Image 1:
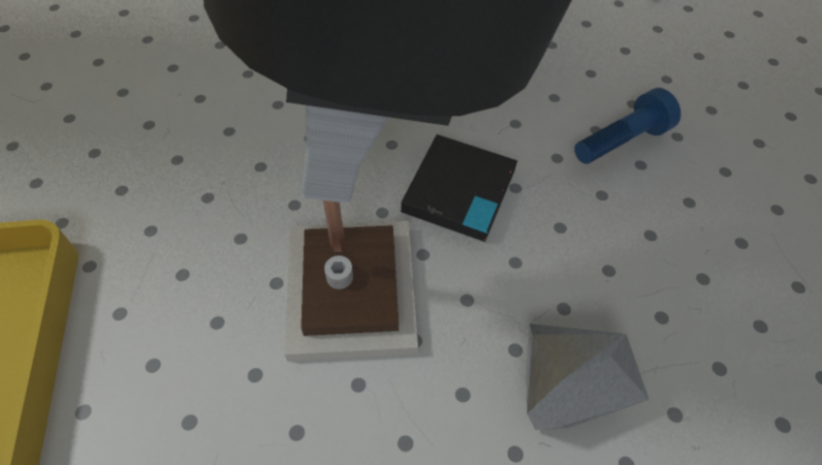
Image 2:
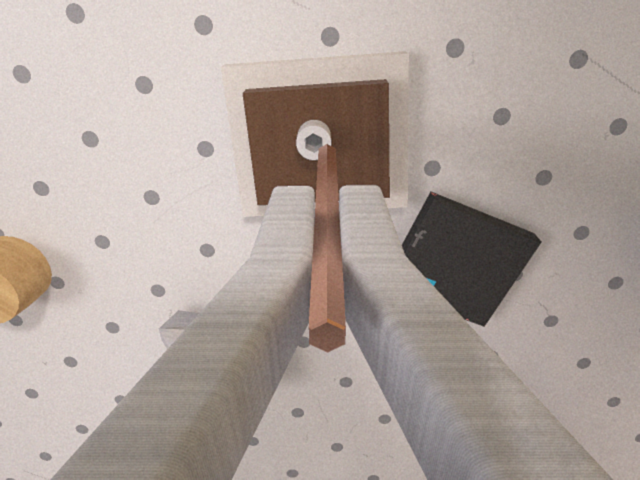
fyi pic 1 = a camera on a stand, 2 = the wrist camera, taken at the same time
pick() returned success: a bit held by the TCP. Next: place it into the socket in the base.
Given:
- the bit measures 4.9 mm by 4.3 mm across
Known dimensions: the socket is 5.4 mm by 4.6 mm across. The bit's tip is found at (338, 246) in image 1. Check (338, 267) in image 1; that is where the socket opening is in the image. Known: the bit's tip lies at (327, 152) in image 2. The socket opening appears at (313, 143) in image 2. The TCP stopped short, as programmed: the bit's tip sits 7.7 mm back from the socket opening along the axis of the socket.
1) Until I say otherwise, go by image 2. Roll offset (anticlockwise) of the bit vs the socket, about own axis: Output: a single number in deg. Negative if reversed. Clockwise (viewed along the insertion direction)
-3
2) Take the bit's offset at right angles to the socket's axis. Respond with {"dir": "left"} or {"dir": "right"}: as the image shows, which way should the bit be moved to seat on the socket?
{"dir": "left"}
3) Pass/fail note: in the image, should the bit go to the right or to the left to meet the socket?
To the left
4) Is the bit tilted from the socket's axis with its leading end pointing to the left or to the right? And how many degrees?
0 degrees
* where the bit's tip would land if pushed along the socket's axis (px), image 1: (340, 258)
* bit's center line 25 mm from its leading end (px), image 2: (327, 187)
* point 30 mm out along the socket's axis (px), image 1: (330, 218)
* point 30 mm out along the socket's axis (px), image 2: (310, 181)
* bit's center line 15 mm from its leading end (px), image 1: (334, 221)
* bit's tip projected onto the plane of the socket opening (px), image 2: (327, 144)
